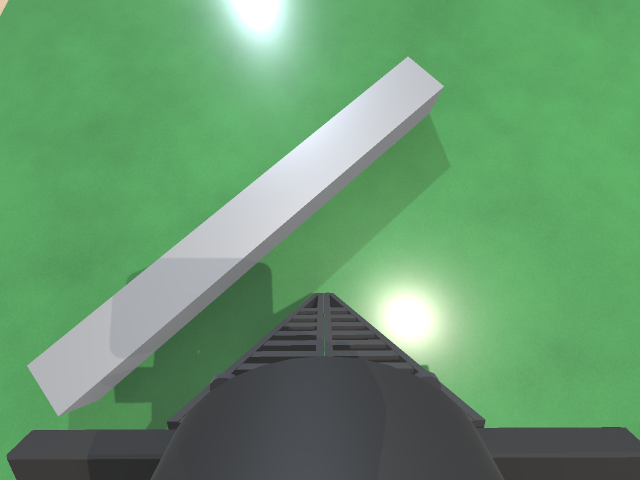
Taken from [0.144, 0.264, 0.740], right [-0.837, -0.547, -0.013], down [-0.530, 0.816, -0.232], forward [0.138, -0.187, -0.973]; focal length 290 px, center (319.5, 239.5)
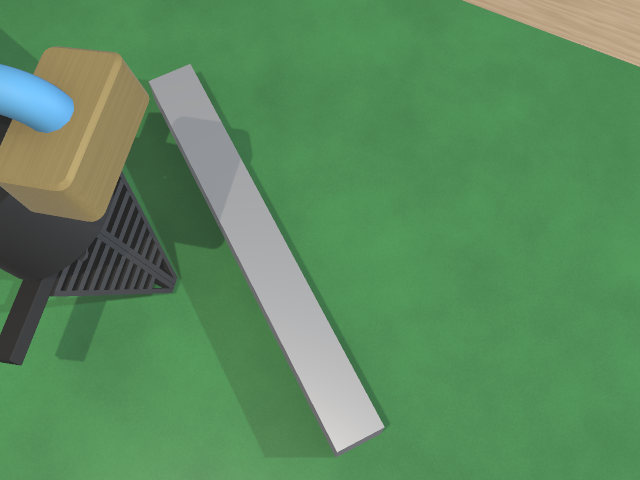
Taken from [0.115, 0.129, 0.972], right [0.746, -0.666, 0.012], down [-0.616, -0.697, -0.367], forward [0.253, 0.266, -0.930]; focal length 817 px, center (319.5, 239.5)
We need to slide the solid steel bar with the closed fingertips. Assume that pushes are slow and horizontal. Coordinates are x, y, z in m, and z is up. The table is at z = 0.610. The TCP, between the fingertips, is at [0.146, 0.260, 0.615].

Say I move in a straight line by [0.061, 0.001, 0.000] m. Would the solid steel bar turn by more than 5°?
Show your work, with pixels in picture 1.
The push goes from [323, 298] to [209, 224].
In picture 1, it goes mostly left.
The center of mass is at [262, 218].
The push's line passes below the center of mass.
Pushing left, below the center of mass, turns it clockwise.
Answer: Yes.

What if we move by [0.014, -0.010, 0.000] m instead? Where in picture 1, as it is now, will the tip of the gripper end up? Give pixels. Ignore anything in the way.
[308, 261]

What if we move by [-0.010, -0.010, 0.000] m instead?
[356, 292]

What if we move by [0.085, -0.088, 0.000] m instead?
[278, 62]
